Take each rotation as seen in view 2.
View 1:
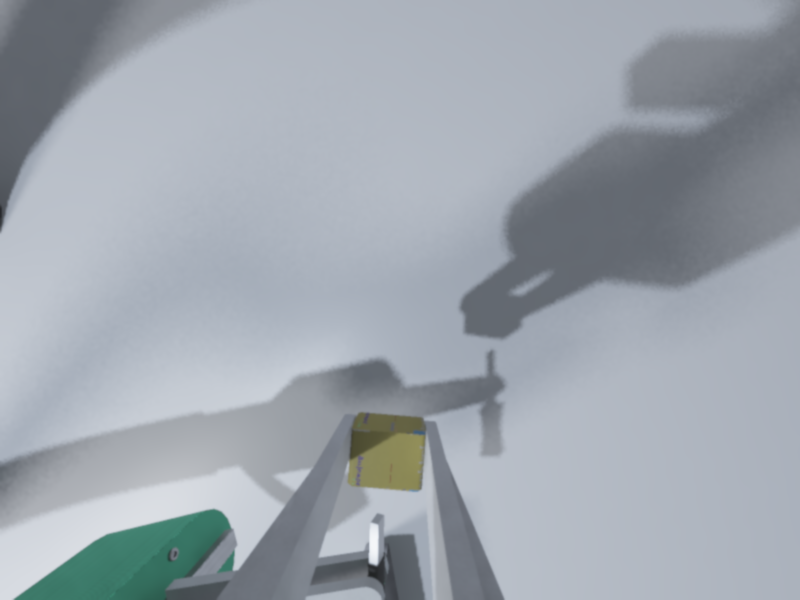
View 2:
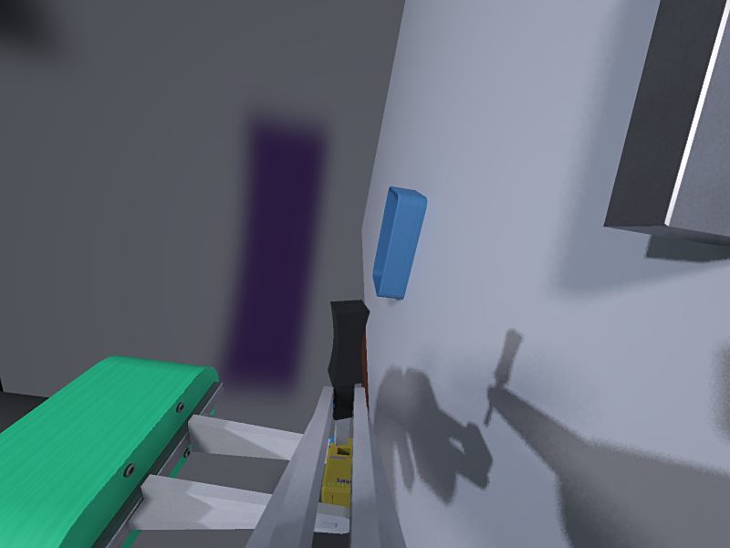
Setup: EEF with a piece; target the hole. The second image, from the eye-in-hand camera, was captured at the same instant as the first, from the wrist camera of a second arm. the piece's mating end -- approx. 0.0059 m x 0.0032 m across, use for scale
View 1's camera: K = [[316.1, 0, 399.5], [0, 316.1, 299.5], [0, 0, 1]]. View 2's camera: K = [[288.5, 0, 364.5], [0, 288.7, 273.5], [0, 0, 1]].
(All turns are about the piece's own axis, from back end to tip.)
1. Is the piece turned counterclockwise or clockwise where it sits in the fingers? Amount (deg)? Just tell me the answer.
Counterclockwise, 17°
